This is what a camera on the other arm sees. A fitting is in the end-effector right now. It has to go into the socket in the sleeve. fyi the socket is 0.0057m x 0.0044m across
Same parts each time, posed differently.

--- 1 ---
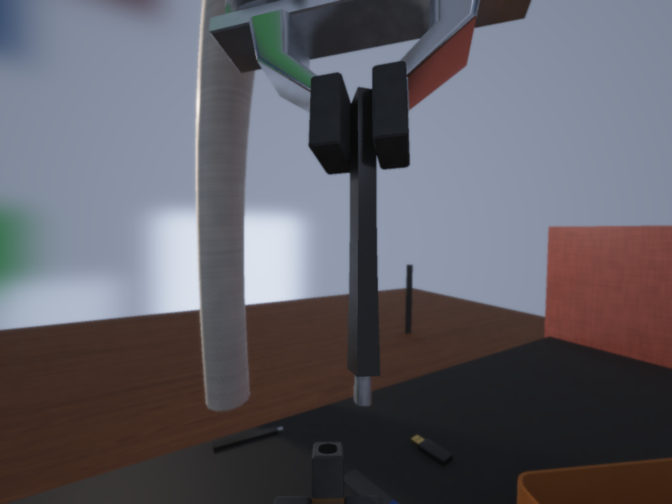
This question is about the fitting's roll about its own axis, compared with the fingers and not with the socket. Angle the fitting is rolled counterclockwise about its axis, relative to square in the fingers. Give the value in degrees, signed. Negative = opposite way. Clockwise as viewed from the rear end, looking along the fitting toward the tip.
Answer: 26
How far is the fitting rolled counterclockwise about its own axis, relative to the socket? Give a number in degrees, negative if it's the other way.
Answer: 10
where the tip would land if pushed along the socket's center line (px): (363, 450)
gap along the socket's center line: 9.9 mm

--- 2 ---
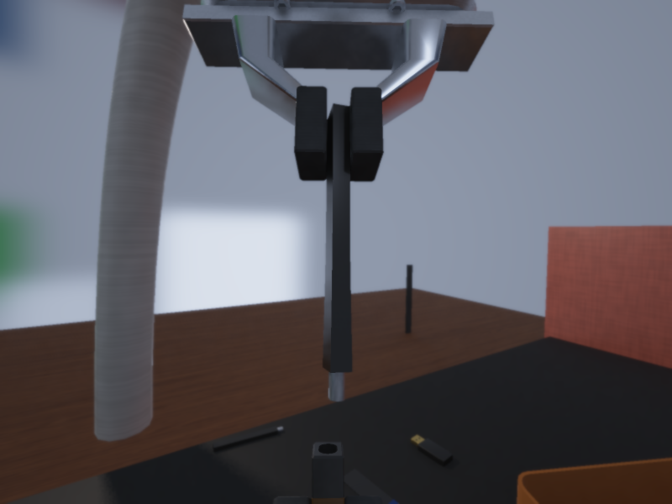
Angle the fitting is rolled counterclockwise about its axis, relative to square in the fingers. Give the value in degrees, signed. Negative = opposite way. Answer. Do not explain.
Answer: 13
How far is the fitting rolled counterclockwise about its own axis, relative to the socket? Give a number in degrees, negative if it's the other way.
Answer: 13
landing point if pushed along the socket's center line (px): (336, 444)
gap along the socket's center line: 9.9 mm

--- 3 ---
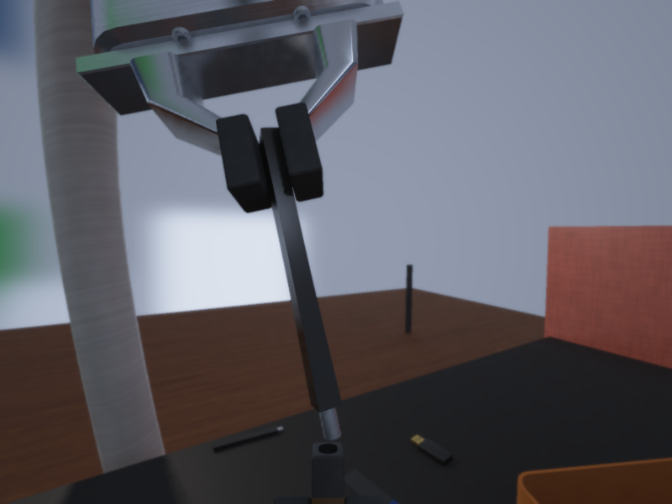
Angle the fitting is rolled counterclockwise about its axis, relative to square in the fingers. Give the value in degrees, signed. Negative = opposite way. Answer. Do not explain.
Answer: 16
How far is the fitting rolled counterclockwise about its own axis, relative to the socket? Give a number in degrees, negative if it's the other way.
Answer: 16
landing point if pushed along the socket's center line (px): (332, 449)
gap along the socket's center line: 2.6 mm

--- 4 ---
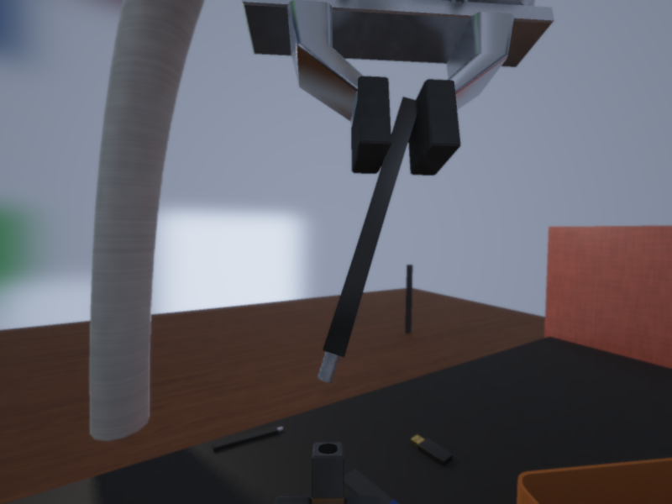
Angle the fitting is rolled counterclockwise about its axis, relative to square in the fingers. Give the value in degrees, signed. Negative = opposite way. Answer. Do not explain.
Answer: -4
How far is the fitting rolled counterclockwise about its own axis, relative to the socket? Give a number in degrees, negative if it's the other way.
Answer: -1
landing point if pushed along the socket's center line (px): (324, 446)
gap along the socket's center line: 14.6 mm

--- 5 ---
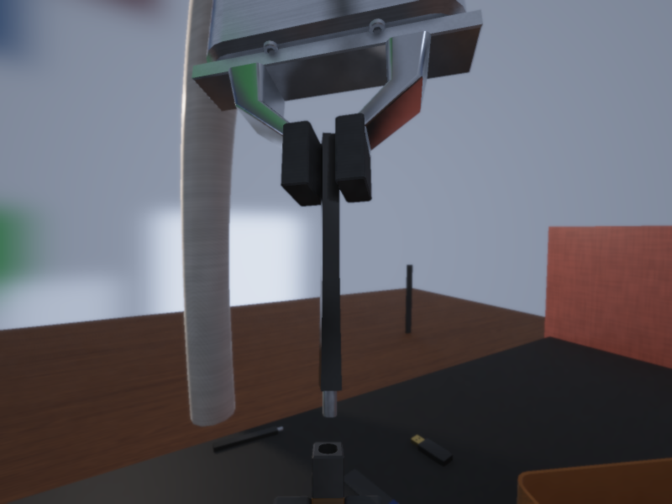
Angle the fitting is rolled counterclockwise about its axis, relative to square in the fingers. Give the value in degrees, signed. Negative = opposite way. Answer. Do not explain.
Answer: 19
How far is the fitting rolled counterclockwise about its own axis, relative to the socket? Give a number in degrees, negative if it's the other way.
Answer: 5
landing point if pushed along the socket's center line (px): (329, 433)
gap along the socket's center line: 4.4 mm

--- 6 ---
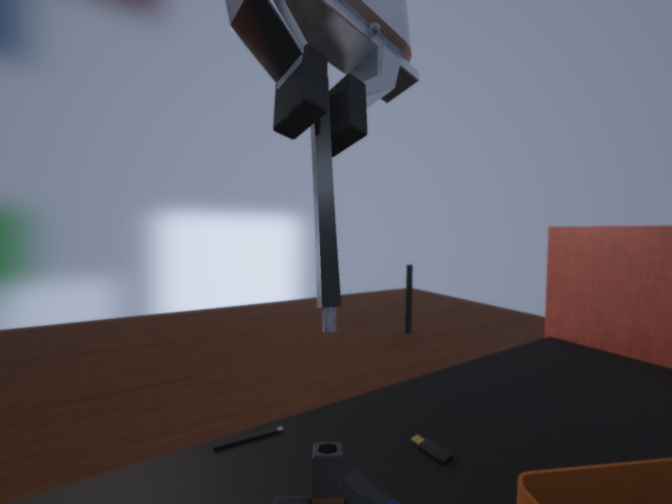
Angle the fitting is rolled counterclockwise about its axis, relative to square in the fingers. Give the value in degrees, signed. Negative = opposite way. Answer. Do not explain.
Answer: -29
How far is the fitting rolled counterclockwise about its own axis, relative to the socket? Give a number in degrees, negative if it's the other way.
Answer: 10
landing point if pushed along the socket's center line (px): (329, 431)
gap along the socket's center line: 25.4 mm

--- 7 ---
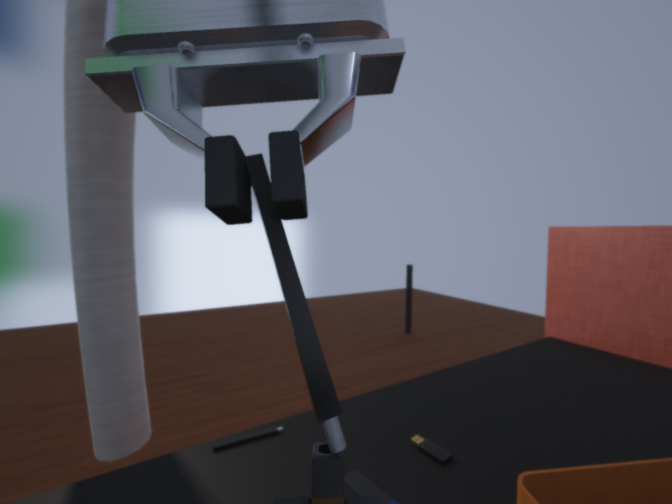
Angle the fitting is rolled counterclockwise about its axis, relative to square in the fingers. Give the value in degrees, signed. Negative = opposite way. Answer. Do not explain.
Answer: 7
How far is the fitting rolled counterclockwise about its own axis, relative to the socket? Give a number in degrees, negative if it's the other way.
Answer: 8
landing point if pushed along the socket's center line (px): (338, 453)
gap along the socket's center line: 0.9 mm
